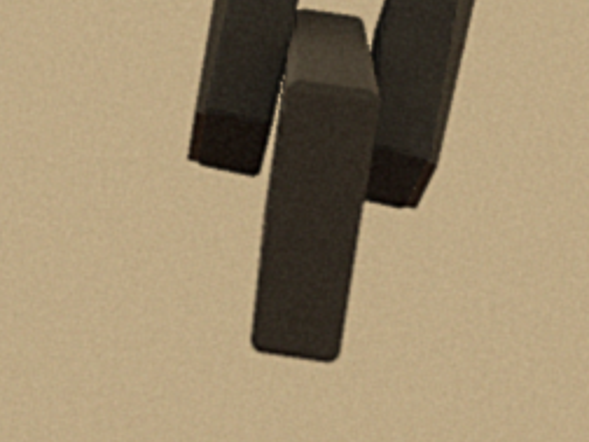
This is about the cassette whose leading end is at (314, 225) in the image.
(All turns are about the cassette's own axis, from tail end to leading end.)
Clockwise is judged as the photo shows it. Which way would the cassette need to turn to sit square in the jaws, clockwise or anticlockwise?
clockwise
